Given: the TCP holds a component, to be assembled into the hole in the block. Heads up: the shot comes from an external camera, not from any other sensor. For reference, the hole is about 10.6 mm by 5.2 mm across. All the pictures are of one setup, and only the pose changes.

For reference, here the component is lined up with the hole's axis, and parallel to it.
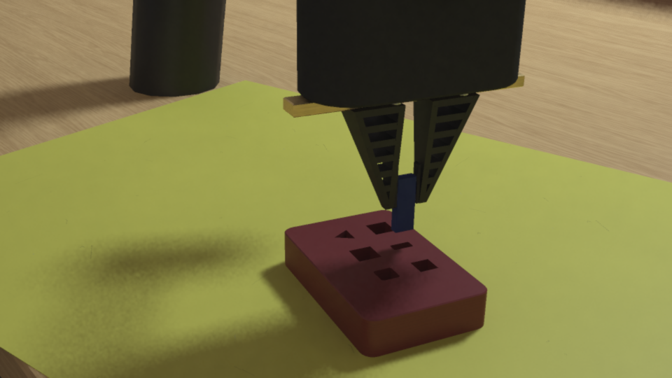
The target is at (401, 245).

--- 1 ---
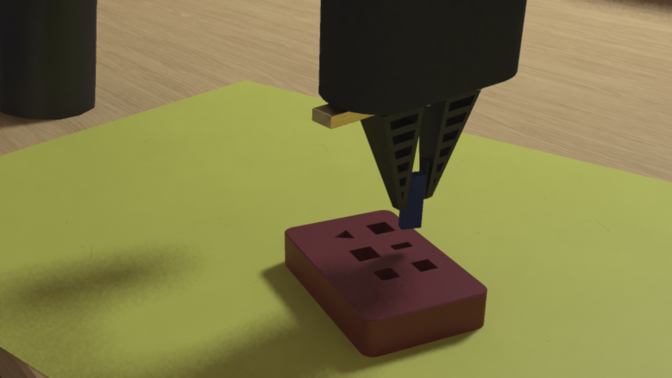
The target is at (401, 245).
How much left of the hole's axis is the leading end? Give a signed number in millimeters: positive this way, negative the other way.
-3.5
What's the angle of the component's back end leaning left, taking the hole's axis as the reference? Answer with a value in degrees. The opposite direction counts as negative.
-1
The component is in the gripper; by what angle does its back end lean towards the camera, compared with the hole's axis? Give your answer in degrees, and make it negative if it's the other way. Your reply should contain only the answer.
2
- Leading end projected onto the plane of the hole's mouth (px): (408, 248)
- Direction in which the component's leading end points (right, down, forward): [-0.03, 0.90, 0.44]

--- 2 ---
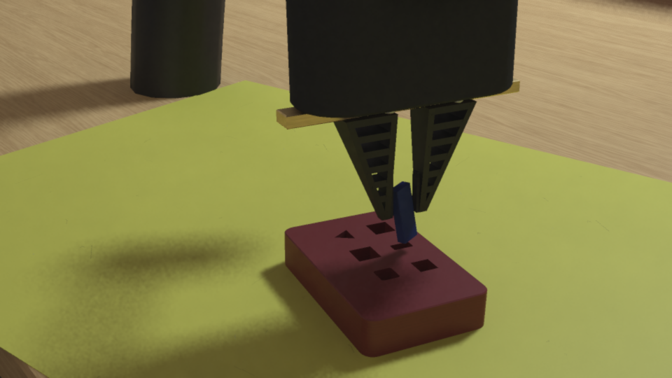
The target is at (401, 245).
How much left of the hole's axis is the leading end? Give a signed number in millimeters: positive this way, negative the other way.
-2.7
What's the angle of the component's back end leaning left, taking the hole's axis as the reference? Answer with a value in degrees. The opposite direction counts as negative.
10
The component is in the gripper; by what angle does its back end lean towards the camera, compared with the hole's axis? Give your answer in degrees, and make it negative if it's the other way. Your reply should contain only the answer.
3
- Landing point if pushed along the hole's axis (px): (406, 249)
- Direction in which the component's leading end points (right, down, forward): [0.17, 0.89, 0.42]

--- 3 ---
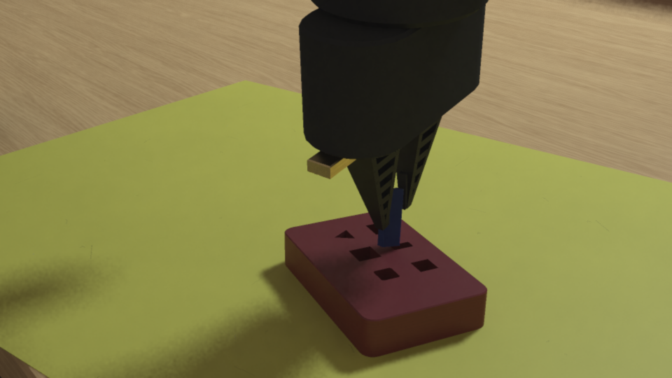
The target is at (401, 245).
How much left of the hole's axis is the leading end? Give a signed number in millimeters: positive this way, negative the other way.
6.4
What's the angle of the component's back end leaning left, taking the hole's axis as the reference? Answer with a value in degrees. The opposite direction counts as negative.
-2
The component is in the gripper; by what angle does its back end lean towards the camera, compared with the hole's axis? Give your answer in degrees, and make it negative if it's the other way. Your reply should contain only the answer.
-14
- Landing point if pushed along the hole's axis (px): (388, 249)
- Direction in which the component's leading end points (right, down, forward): [-0.06, 0.98, 0.17]

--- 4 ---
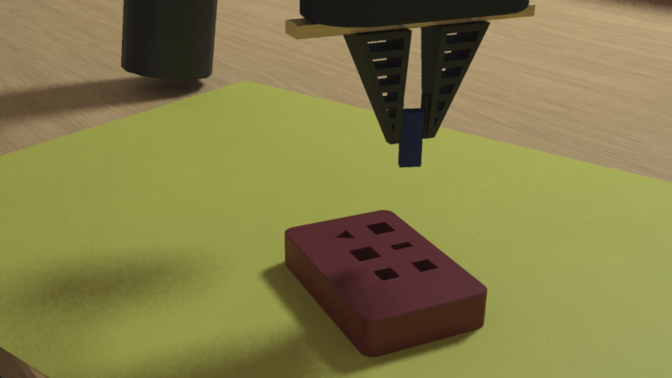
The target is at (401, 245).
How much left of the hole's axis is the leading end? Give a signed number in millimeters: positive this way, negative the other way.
-1.9
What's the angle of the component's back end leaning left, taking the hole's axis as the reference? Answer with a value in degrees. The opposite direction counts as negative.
0
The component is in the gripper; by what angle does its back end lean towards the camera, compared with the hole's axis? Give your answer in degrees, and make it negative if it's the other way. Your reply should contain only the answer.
7
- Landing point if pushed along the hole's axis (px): (405, 246)
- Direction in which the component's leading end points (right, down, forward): [0.01, 0.86, 0.51]

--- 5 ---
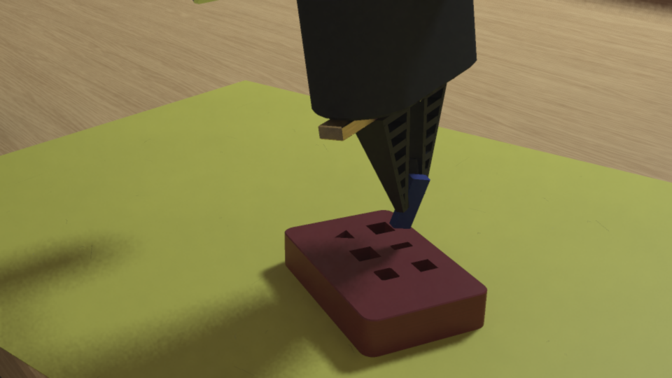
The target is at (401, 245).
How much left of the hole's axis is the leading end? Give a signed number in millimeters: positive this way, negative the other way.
1.3
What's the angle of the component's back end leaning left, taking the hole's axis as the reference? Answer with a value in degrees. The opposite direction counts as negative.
-17
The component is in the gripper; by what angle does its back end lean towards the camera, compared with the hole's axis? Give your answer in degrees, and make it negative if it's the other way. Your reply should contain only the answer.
1
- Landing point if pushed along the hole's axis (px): (398, 243)
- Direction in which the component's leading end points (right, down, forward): [-0.30, 0.85, 0.42]

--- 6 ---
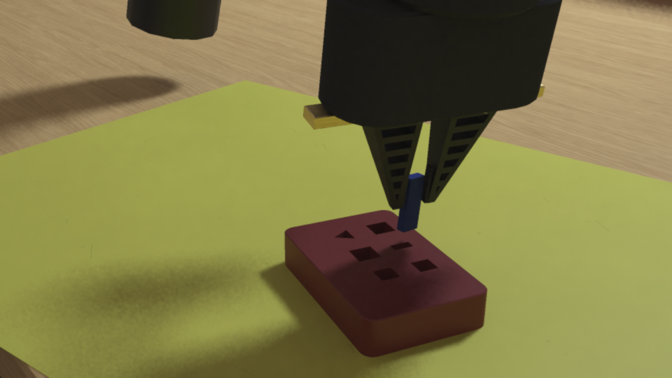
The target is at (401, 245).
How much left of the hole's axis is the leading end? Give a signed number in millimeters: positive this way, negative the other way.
-2.3
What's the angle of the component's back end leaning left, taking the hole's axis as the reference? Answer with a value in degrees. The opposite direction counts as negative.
-5
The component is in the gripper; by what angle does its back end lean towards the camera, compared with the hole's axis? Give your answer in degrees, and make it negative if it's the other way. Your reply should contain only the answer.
-3
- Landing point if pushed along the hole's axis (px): (406, 241)
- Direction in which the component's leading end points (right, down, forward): [-0.10, 0.93, 0.36]

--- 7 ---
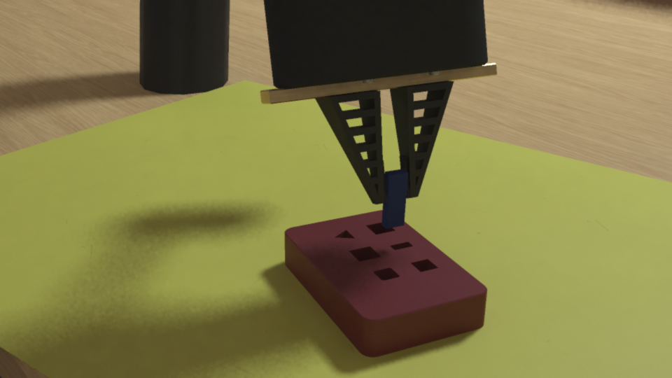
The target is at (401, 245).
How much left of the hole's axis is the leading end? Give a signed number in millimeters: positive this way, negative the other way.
4.7
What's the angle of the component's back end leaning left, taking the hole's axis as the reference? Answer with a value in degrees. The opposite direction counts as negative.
-1
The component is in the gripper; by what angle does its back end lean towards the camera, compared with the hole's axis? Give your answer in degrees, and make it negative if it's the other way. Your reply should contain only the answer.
0
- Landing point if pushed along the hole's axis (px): (391, 246)
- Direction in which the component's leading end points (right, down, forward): [-0.04, 0.91, 0.40]
